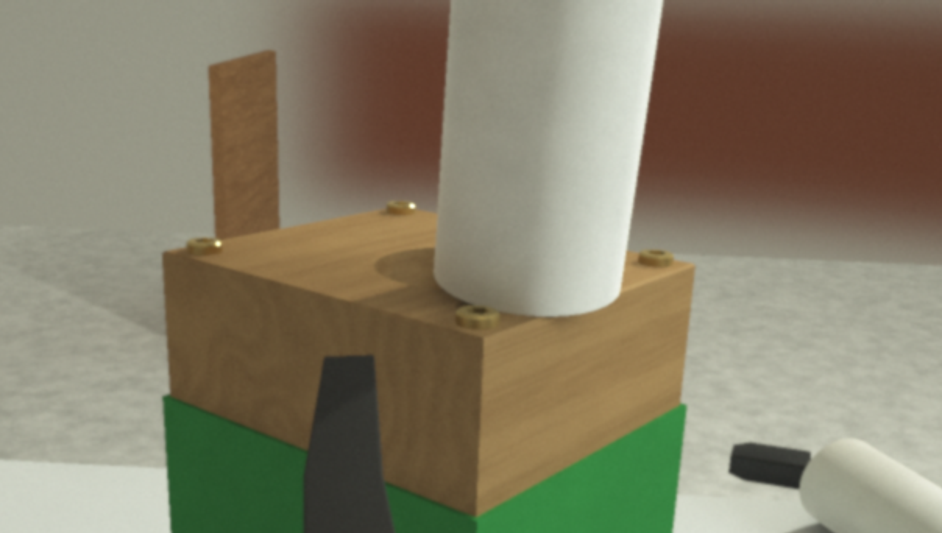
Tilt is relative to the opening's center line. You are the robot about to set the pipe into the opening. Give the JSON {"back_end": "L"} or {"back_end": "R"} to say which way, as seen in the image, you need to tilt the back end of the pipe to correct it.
{"back_end": "L"}
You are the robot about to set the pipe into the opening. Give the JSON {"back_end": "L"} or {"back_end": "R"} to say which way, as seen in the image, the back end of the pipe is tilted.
{"back_end": "R"}
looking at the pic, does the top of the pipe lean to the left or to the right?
right
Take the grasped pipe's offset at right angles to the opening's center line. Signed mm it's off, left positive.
-11 mm
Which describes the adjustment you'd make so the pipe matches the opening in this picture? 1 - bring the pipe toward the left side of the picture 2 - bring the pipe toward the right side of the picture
1
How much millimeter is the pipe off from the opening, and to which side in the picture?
11 mm to the right
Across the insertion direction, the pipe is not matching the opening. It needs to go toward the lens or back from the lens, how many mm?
Back from the lens, 14 mm.
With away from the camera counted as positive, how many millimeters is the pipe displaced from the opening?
-14 mm
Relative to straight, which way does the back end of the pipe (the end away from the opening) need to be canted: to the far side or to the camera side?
Far side
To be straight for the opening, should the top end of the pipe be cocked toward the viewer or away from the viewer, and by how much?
Away from the viewer, 7°
